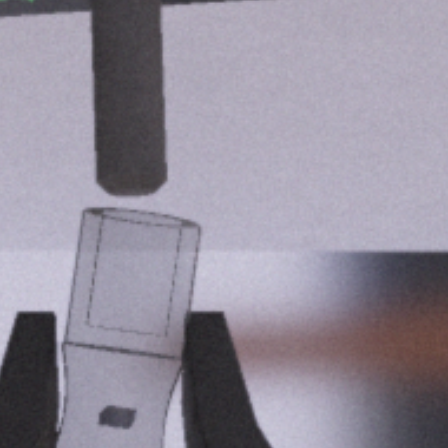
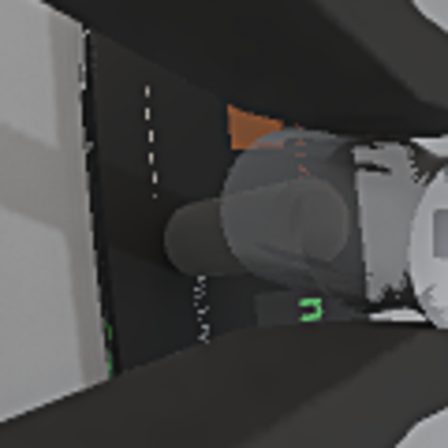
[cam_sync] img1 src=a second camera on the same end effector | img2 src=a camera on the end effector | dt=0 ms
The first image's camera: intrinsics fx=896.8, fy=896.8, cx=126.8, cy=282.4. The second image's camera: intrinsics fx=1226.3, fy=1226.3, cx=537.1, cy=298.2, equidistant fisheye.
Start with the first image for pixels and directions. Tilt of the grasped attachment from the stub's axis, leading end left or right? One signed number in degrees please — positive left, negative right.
-10

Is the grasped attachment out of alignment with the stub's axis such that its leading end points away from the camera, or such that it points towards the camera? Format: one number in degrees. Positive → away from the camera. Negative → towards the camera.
-2

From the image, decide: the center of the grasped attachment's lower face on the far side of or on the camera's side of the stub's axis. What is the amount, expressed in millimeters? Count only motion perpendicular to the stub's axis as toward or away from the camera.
7 mm to the camera's side

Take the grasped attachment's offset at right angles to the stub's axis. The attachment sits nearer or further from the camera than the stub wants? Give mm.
Nearer, 7 mm.
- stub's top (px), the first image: (132, 192)
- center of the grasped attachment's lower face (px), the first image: (142, 217)
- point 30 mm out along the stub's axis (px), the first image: (137, 365)
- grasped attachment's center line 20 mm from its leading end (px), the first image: (125, 337)
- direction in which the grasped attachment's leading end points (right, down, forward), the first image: [0.14, -0.99, 0.04]
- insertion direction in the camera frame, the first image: [-0.03, -1.00, 0.08]
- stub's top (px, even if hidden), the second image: (316, 221)
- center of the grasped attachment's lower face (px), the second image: (289, 205)
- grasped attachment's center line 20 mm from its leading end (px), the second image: (369, 221)
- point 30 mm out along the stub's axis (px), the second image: (434, 202)
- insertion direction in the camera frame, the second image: [-0.61, 0.02, 0.79]
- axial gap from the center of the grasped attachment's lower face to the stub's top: 6 mm
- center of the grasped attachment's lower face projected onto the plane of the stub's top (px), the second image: (271, 209)
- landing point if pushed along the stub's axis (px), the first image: (141, 185)
